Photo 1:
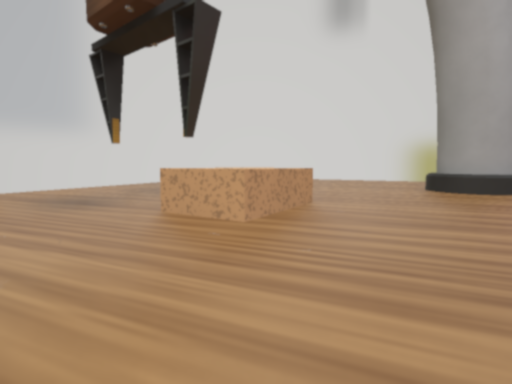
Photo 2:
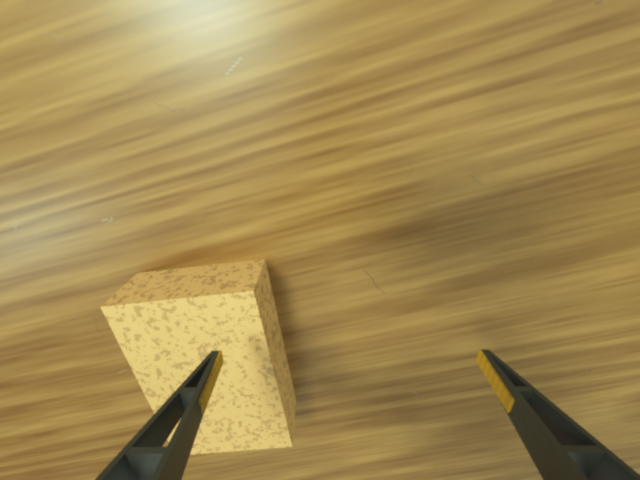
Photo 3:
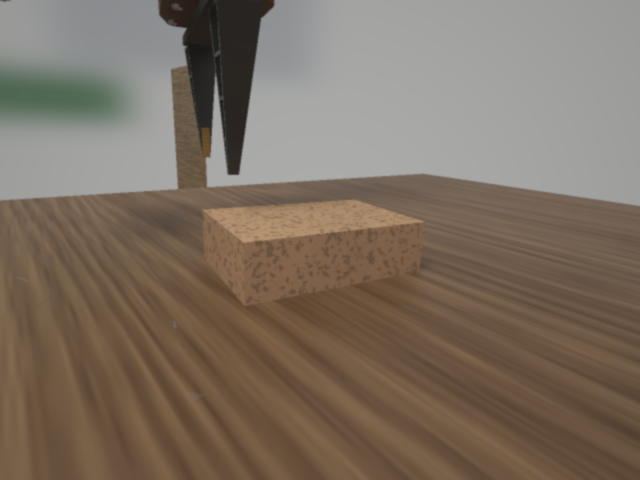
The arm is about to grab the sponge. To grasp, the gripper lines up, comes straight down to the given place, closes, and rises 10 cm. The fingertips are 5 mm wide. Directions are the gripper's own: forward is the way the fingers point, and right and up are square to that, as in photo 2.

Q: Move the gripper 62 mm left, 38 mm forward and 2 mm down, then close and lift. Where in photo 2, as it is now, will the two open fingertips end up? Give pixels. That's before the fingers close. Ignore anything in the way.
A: (113, 296) and (302, 296)

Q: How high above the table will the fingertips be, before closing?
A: 7 mm

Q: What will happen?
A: It's held firmly, and lifts cleanly.

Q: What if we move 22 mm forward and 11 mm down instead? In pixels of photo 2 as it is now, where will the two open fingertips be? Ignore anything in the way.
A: (241, 337) and (447, 336)

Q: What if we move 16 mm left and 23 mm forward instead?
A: (200, 313) and (412, 312)

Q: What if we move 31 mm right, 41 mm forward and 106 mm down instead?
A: (316, 437) and (459, 437)

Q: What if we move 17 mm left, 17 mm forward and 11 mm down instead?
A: (196, 345) and (409, 344)
